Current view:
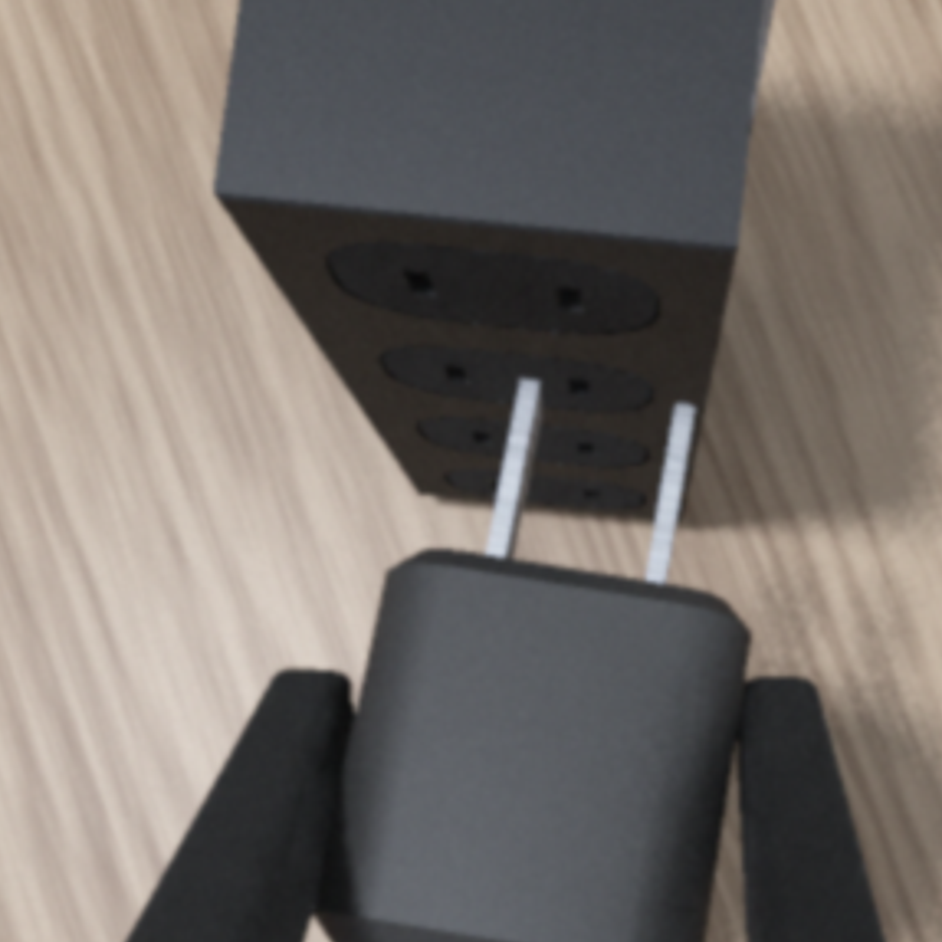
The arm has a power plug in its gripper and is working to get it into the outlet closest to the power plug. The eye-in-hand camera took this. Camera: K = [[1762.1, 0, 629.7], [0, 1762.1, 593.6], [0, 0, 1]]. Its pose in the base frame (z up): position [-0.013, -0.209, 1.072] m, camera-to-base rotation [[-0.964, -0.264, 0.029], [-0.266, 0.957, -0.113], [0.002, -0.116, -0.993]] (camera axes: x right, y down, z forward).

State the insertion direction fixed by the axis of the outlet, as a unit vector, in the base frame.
[0.16, -0.99, 0.00]

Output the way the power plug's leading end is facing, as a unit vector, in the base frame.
[0.10, -0.98, -0.17]

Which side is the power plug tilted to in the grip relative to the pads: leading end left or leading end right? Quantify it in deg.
8° right

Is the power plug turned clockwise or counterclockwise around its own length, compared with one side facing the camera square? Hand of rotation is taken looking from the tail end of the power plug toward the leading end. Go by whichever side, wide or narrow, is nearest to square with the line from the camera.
counterclockwise

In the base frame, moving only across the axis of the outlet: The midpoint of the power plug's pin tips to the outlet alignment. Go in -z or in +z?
-z

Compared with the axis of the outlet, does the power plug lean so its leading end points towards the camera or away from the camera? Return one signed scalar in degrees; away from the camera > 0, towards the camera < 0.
10

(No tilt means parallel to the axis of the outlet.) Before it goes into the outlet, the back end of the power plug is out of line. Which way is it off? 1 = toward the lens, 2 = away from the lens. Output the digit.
1

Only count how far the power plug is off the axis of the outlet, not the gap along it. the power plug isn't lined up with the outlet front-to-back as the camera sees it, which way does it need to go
back, away from the camera

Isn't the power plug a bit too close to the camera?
Yes
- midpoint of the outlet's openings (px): [494, 291]
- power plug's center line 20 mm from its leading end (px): [565, 634]
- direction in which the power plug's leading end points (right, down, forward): [0.16, -0.94, 0.28]

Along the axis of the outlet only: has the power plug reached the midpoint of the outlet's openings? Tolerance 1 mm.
no
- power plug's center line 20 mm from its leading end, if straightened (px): [582, 644]
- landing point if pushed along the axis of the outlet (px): [620, 295]
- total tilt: 10°
